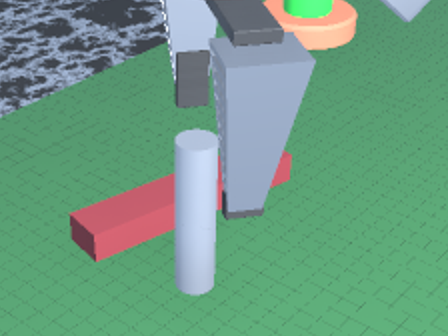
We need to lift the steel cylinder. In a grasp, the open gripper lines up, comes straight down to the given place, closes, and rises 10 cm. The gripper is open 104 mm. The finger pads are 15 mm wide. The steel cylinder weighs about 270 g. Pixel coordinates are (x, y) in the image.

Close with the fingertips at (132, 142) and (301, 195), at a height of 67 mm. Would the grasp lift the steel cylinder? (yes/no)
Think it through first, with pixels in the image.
Way in: clear.
The fingers overlap it by 25 mm from their tips.
They meet a corner or a slope.
That's too steep for friction to hold.
Answer: no
